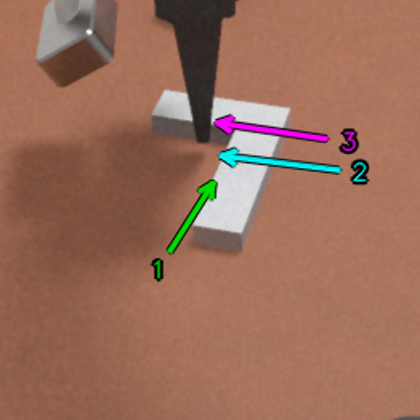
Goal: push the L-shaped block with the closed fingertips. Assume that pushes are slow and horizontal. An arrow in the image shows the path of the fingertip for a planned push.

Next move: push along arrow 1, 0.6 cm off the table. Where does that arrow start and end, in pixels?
From [170, 250] to [213, 183]

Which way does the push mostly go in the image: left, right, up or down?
up

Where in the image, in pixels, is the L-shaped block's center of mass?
[230, 153]

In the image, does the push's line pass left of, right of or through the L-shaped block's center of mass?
Through it

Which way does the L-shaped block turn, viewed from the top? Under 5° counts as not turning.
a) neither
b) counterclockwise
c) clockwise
a
